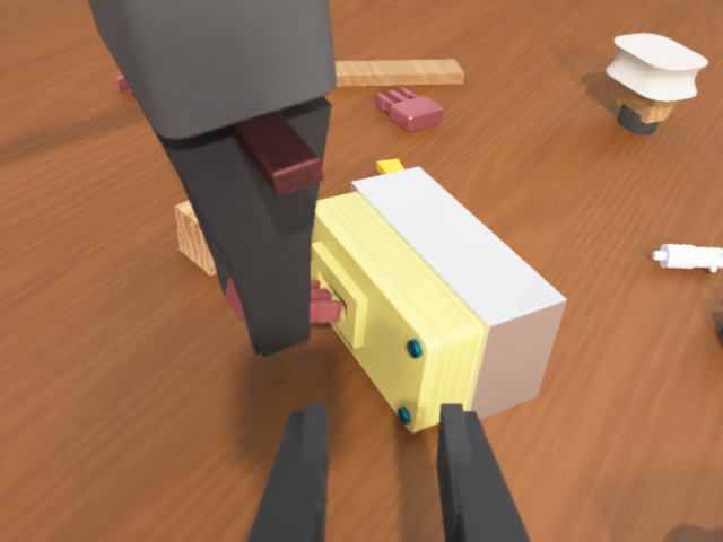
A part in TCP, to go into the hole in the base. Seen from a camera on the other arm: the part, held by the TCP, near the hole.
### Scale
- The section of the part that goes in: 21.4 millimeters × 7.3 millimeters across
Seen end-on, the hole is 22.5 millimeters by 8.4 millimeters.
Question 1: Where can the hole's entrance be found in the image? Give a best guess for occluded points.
(331, 295)

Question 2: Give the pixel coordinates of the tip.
(328, 300)

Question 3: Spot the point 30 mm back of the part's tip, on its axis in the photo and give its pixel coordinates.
(250, 302)

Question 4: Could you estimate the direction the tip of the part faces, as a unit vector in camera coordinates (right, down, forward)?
[0.84, -0.01, 0.54]

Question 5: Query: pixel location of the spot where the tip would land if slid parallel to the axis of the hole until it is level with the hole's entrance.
(331, 299)

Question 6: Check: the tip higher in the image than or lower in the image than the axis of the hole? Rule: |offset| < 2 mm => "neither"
neither

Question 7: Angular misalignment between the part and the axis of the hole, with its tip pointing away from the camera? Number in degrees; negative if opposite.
+9

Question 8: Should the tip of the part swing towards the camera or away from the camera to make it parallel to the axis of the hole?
Towards

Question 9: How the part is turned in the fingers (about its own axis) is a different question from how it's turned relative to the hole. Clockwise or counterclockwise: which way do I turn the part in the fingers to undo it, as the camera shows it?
clockwise

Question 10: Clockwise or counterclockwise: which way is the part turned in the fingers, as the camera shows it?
counterclockwise

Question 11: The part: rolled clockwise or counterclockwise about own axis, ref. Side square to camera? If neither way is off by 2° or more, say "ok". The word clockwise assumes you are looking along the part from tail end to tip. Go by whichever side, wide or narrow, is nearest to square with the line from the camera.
Clockwise

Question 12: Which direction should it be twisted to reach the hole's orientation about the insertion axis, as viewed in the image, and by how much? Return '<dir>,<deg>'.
clockwise,11
